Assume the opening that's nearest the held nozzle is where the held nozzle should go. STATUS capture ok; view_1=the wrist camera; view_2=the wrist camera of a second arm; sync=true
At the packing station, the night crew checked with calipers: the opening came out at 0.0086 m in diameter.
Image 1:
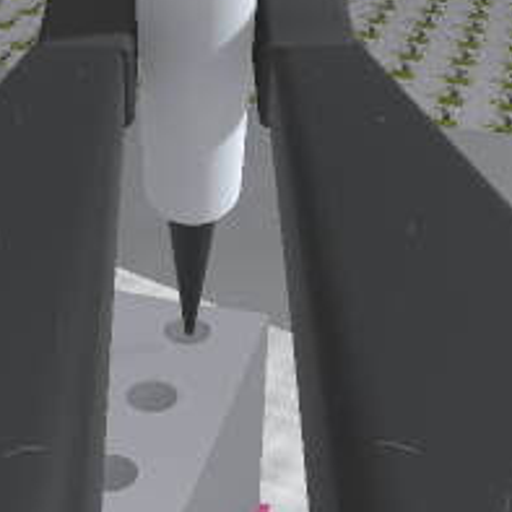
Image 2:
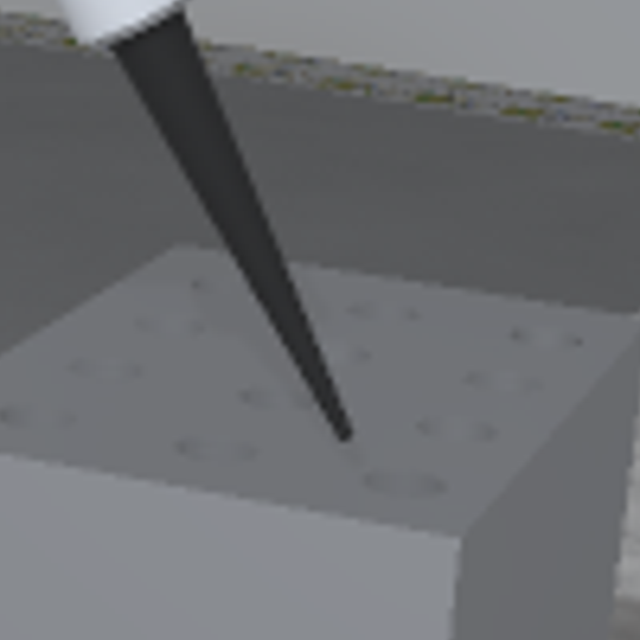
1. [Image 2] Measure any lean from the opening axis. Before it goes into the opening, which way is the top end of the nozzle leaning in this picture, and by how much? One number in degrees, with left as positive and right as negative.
29.9°
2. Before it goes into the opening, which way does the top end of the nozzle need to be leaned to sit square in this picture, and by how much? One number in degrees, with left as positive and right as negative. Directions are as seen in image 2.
-29.9°
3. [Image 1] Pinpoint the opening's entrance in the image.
(187, 331)
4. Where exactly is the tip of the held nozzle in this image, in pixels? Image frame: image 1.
(189, 330)
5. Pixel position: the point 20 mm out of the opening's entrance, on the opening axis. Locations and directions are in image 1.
(187, 237)
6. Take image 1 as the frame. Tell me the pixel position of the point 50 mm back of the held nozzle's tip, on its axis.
(192, 174)
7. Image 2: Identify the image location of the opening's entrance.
(404, 483)
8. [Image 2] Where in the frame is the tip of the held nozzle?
(347, 438)
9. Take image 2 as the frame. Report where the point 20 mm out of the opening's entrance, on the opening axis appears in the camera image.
(423, 292)
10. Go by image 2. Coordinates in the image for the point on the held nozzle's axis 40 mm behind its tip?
(172, 81)
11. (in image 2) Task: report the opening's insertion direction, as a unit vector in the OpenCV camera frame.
[-0.06, 0.93, 0.36]
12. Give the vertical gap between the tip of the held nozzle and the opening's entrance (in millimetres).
4.4 mm
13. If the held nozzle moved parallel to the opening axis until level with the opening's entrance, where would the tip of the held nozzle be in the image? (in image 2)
(343, 479)
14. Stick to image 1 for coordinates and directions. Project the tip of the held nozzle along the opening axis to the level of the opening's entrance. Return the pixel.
(189, 350)
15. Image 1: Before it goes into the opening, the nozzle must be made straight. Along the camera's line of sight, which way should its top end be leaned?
Away from the camera
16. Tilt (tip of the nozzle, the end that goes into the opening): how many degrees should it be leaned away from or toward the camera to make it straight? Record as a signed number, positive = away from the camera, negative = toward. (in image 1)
-30.0°
